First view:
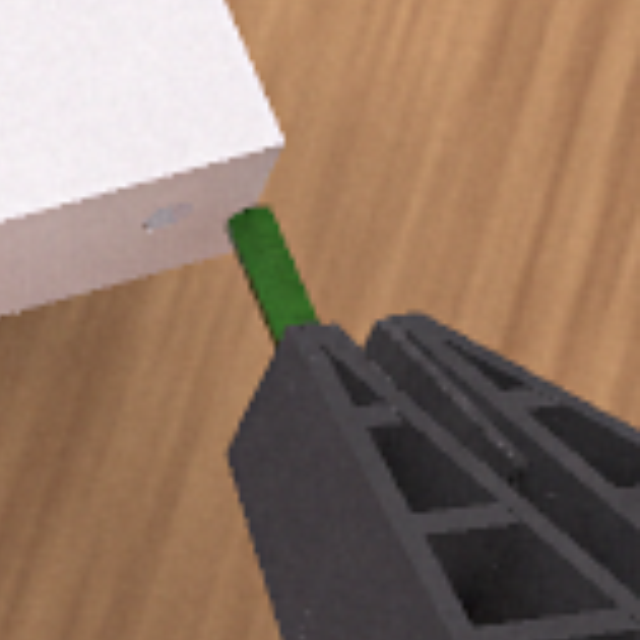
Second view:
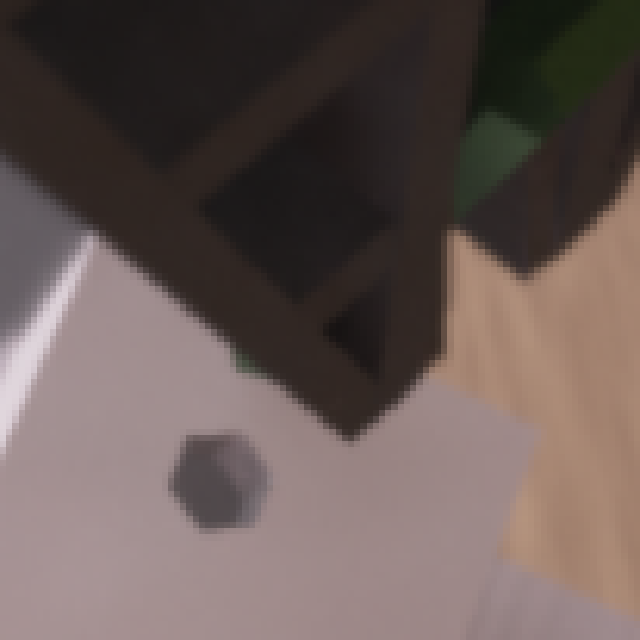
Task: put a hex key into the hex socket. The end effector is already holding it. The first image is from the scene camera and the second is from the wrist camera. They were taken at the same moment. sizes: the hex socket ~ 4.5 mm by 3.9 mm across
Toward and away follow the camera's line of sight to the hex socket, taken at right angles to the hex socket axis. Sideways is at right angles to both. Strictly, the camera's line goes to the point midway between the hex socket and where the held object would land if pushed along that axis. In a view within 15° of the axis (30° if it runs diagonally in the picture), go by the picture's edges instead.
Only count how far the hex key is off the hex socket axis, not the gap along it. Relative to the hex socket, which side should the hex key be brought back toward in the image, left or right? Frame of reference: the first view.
Left

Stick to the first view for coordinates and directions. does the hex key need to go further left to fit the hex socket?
yes

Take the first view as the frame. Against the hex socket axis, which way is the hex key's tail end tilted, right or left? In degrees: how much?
0°

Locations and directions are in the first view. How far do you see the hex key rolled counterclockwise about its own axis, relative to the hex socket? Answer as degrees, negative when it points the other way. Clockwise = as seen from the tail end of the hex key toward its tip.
-22

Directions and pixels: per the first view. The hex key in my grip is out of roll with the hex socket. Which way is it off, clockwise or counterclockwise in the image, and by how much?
Clockwise, by 22°.
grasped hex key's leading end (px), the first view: (247, 215)
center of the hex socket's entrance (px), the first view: (167, 216)
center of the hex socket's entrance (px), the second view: (221, 481)
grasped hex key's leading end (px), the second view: (268, 339)
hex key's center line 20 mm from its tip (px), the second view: (413, 190)
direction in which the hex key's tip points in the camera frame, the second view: [-0.27, 0.21, 0.94]
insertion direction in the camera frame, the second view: [-0.28, 0.21, 0.94]
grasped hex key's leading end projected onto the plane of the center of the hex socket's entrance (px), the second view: (255, 351)
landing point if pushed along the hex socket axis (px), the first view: (237, 193)

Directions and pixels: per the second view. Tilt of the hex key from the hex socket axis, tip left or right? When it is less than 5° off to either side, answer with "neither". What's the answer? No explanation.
neither

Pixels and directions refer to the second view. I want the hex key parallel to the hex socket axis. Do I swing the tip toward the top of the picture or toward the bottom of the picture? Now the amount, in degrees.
0°
